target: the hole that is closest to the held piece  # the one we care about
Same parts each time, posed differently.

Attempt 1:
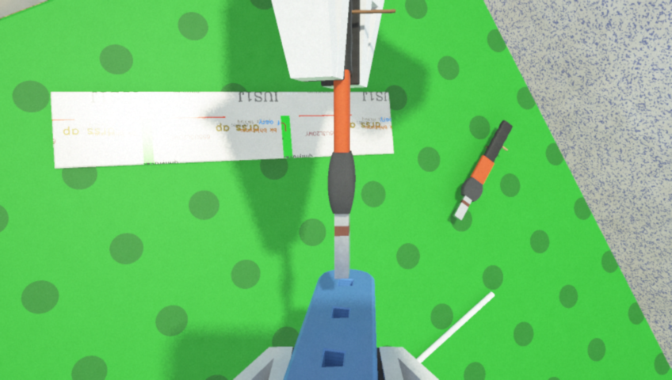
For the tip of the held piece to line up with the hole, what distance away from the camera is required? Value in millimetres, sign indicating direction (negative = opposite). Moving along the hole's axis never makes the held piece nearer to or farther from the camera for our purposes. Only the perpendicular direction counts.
0.0

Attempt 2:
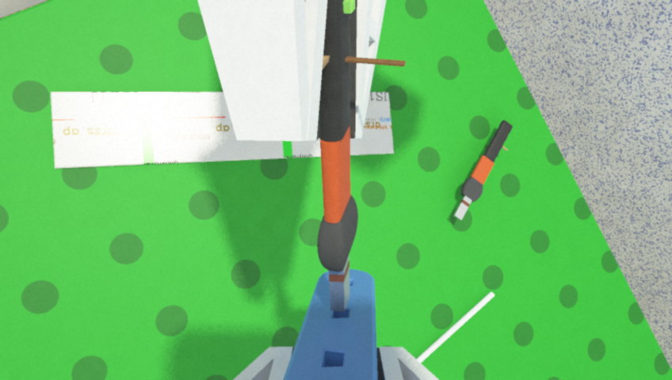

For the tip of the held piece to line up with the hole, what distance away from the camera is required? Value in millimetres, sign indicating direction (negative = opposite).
0.0

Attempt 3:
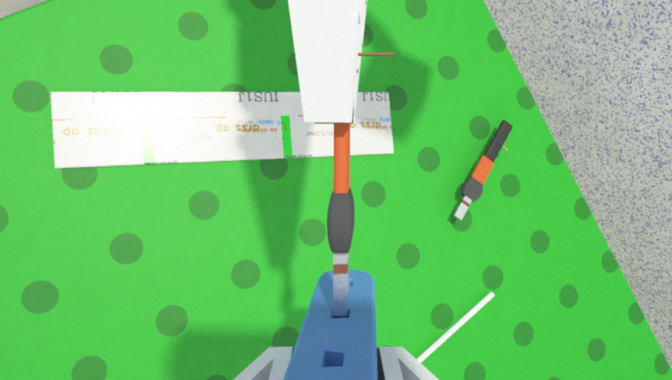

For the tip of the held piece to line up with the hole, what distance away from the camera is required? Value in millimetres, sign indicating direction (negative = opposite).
0.0

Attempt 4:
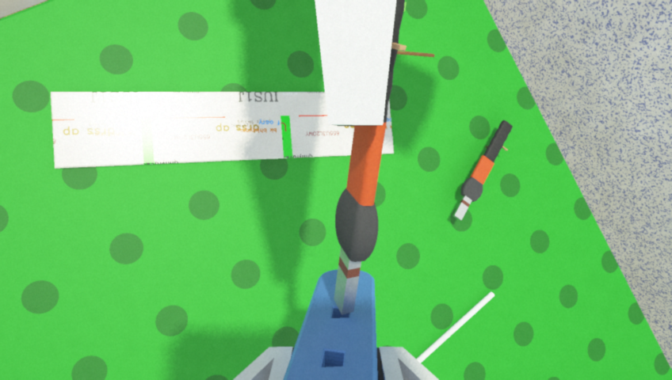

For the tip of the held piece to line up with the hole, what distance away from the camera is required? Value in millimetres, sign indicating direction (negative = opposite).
-1.0
